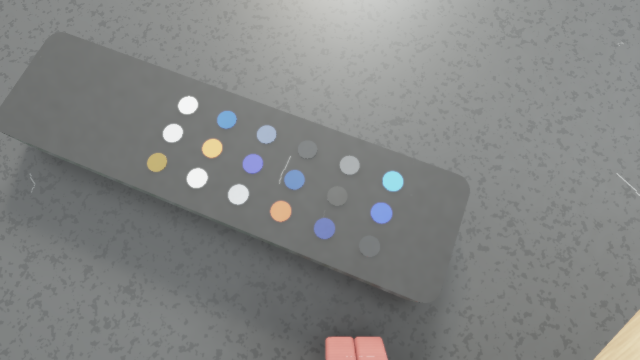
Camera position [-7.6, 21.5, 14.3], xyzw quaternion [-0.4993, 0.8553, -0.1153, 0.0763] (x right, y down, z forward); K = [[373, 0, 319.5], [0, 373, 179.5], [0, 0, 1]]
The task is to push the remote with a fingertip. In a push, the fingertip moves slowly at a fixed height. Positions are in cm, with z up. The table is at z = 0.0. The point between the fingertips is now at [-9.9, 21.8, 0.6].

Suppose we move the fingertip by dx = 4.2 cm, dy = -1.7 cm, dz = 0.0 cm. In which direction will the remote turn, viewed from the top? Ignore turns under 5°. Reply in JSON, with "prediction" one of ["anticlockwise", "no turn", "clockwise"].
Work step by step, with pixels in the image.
The push goes from [353, 352] to [333, 220].
In the image, it goes mostly up.
The center of mass is at [228, 160].
The push's line passes right of the center of mass.
Pushing up, right of the center of mass, turns it counterclockwise.
Answer: {"prediction": "anticlockwise"}

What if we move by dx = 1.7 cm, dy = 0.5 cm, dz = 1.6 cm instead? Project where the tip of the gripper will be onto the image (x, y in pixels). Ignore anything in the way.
[314, 316]

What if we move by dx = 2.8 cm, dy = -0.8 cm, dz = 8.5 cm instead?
[346, 234]

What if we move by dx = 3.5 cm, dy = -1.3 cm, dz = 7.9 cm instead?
[348, 184]
